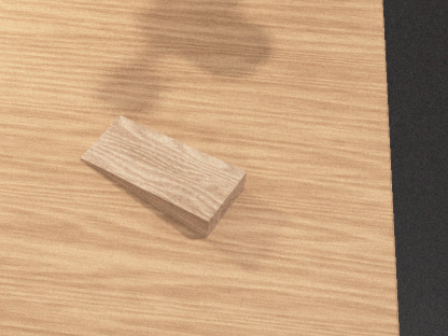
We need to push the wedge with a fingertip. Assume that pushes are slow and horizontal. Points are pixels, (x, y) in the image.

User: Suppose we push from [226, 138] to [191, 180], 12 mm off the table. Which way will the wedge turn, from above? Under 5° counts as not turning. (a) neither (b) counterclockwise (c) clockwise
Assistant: c
